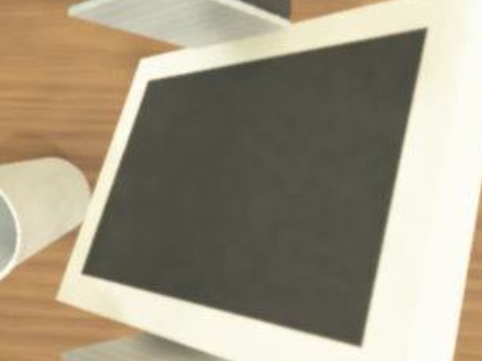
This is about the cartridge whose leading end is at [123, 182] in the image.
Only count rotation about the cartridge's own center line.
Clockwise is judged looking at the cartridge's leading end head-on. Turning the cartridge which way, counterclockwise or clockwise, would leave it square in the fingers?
clockwise
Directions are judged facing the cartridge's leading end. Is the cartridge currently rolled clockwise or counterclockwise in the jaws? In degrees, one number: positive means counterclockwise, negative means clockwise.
20
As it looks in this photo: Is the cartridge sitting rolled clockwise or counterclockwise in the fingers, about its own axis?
clockwise
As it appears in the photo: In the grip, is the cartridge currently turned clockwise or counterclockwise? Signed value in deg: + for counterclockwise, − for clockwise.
-20
